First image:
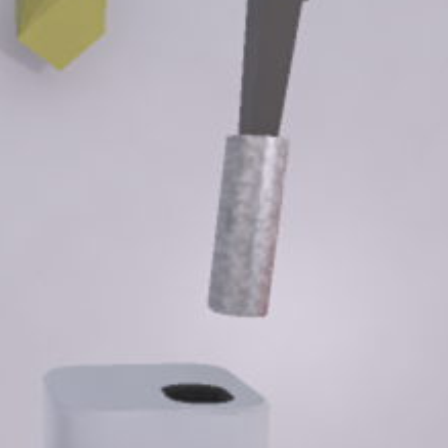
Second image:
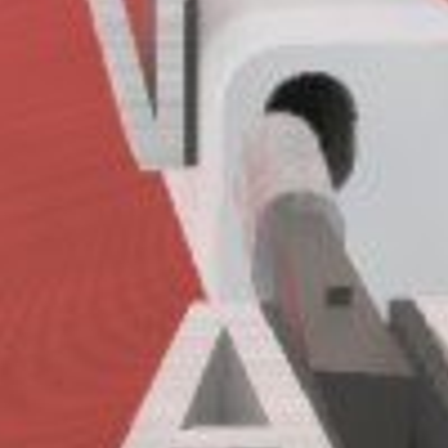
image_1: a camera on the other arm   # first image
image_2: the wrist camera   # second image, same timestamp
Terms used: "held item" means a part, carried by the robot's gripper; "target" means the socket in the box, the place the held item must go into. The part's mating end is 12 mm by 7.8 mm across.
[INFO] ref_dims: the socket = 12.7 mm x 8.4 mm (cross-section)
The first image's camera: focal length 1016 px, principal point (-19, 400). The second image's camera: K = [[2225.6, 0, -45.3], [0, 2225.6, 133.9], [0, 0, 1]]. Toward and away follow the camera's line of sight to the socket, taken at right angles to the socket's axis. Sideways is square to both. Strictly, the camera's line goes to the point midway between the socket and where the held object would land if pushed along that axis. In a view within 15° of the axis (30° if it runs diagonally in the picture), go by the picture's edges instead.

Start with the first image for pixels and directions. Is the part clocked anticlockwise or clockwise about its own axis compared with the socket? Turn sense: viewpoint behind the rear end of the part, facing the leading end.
Clockwise
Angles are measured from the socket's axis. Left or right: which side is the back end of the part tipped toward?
Right
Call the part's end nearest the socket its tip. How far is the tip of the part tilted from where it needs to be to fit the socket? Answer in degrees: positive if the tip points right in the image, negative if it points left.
-5°
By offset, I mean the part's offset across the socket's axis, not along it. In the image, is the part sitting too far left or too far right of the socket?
Right
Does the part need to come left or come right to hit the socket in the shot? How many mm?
Left, 5.2 mm
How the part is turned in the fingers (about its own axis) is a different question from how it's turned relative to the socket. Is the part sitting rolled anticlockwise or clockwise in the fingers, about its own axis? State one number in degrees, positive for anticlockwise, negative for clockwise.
-4
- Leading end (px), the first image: (236, 311)
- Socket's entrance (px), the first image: (196, 393)
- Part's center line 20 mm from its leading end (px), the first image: (253, 171)
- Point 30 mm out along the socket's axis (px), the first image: (203, 187)
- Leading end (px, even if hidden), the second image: (276, 170)
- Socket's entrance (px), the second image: (309, 137)
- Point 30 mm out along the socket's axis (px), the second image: (366, 232)
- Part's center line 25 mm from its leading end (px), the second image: (298, 256)
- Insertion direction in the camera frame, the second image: [-0.02, -0.29, 0.96]
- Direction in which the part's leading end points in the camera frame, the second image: [0.06, -0.28, 0.96]
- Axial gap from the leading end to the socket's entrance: 12.2 mm
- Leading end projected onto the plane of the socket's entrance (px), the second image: (257, 135)
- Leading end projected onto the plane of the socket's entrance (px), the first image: (233, 393)
